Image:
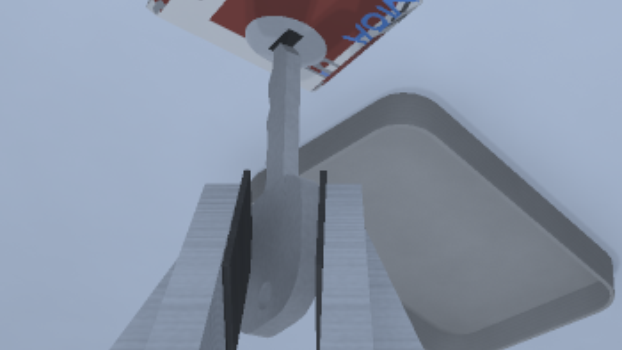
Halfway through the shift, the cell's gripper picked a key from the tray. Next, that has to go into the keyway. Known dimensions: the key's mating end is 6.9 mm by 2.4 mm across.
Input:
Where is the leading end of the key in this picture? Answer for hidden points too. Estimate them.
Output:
(284, 48)
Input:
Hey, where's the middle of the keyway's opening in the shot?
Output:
(285, 42)
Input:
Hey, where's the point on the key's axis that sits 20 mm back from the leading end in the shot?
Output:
(280, 162)
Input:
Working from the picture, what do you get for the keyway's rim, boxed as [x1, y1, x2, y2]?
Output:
[268, 28, 304, 56]
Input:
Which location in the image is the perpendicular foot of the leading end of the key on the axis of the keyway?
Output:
(284, 49)
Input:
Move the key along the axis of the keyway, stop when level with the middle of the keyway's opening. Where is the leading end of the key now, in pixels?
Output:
(285, 42)
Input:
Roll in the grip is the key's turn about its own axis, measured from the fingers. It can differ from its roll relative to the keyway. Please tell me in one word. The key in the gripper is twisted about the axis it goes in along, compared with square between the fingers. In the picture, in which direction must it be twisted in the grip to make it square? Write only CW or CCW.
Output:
CCW
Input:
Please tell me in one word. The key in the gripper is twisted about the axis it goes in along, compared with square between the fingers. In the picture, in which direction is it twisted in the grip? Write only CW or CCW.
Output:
CW
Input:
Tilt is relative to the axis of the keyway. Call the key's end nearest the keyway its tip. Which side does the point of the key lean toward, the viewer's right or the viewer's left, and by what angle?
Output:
The viewer's left, 11°
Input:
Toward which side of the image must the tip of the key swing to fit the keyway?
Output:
Right
